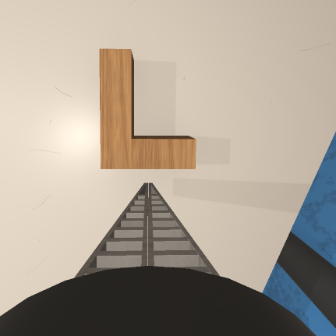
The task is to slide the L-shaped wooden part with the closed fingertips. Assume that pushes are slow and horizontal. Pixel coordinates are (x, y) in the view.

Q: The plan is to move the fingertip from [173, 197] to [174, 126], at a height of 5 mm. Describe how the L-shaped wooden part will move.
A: It slides, and turns counterclockwise by about 35° (seen from above).
